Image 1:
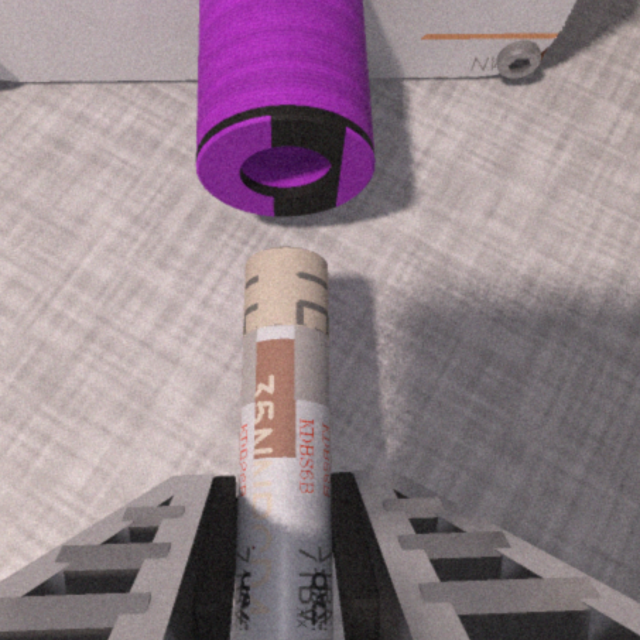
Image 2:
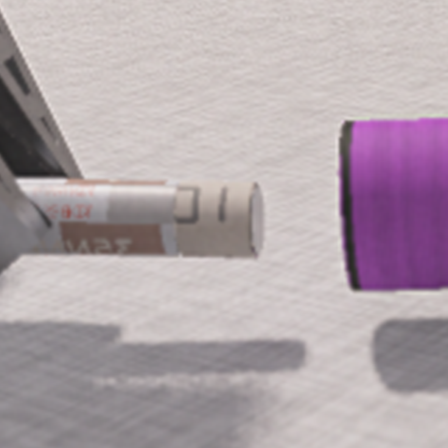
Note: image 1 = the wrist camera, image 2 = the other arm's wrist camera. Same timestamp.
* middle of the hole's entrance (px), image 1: [286, 173]
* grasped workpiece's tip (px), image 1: [286, 264]
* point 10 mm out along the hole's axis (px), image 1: [288, 242]
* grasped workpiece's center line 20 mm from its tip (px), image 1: [285, 417]
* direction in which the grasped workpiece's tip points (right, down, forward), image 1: [0.00, -0.93, 0.37]
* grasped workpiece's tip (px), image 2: [258, 220]
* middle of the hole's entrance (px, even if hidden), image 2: [347, 207]
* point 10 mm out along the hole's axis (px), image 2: [274, 209]
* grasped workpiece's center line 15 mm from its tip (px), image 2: [149, 218]
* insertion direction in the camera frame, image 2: [1.00, -0.03, 0.02]
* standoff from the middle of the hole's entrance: 12.4 mm
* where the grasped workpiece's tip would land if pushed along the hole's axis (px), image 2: [348, 217]
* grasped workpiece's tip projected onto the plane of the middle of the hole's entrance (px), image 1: [284, 180]
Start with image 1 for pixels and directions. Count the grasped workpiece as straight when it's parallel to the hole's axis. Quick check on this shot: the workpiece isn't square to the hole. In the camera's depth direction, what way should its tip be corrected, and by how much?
Toward the camera, 2°
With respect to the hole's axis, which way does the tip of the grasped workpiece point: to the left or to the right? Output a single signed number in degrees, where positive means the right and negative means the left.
2
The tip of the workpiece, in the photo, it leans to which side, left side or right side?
right
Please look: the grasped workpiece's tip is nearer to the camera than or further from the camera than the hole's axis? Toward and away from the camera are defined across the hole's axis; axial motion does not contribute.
further
